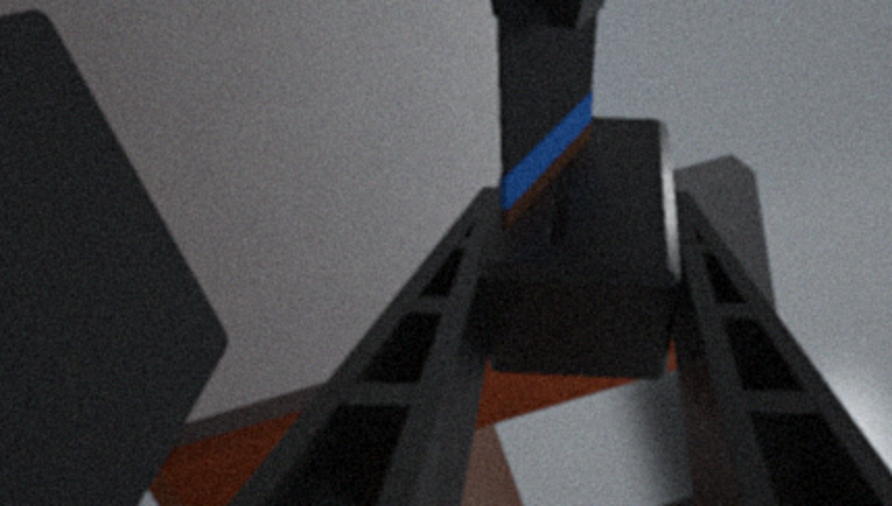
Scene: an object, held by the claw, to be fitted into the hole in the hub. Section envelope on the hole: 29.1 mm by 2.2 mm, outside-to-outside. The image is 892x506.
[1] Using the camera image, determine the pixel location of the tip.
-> [549, 179]
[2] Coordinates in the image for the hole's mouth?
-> [563, 183]
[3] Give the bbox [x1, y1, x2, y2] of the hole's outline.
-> [548, 133, 575, 244]
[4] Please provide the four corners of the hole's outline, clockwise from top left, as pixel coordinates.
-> [563, 133], [575, 134], [562, 244], [548, 243]
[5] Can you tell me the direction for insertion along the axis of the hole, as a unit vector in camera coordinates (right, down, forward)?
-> [-0.01, 0.78, 0.63]
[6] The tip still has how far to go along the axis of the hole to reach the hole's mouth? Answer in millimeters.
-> 0.5 mm
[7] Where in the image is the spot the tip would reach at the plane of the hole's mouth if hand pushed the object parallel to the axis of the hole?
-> [549, 181]
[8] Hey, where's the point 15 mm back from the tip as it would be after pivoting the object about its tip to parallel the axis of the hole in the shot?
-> [547, 100]
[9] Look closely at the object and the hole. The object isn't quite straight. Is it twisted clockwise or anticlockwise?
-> clockwise
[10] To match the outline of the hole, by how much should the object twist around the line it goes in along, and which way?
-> Anticlockwise, 23.5°.
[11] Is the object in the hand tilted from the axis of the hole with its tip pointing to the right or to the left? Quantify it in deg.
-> 2.7 degrees left
